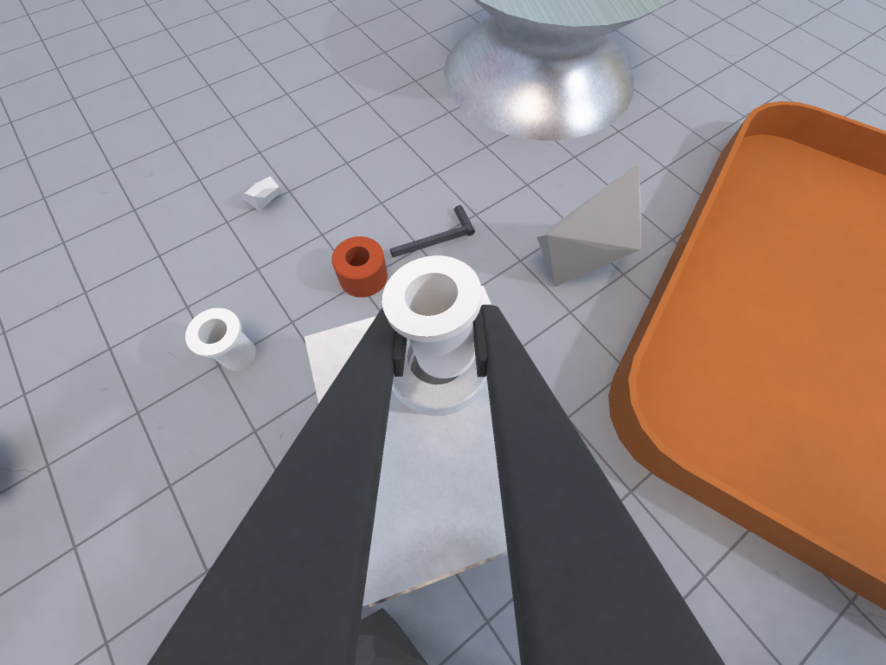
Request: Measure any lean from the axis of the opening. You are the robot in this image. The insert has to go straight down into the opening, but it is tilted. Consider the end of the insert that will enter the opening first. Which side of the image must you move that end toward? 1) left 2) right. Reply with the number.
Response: 1

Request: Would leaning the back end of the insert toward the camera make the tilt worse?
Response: No

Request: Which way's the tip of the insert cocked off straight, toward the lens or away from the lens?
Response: Toward

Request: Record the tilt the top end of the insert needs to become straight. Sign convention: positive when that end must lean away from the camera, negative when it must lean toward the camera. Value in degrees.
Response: -7°

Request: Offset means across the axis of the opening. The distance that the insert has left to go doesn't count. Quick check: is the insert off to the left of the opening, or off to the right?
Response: It's off to the right.

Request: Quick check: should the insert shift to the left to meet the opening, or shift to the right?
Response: It should shift to the left.

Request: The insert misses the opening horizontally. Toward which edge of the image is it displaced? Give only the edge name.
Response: right
